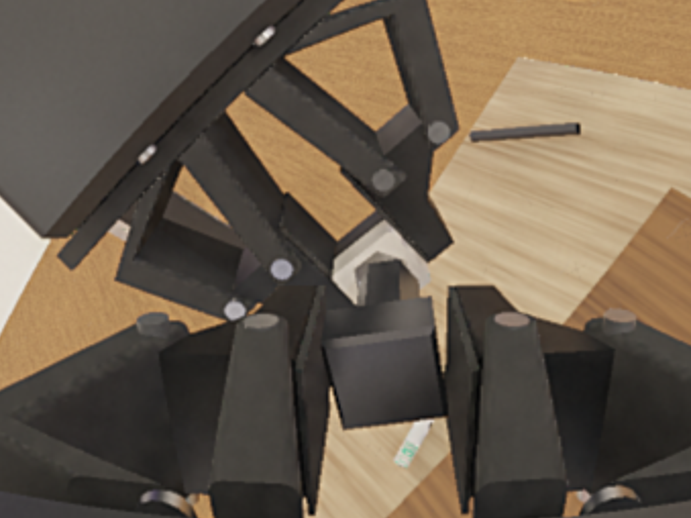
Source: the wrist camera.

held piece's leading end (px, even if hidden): (388, 283)
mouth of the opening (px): (382, 278)
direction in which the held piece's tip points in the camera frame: [-0.01, -0.35, 0.93]
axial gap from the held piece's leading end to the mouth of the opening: 5.1 mm
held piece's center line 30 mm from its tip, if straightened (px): (397, 355)
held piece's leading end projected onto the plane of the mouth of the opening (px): (387, 274)
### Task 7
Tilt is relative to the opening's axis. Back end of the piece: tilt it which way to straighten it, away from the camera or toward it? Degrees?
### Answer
Toward the camera, 2.6°
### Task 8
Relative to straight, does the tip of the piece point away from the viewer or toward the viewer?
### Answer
toward
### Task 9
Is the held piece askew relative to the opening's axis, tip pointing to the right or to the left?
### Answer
right
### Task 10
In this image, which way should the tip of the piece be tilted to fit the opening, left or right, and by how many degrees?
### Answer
Left, 3.6 degrees
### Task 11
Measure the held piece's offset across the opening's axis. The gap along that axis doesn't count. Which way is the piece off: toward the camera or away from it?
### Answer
Toward the camera, 0.9 mm.
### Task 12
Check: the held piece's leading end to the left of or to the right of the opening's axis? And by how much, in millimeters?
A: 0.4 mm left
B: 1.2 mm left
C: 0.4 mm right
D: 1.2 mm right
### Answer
D
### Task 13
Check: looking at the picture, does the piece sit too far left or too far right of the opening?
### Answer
Too far right
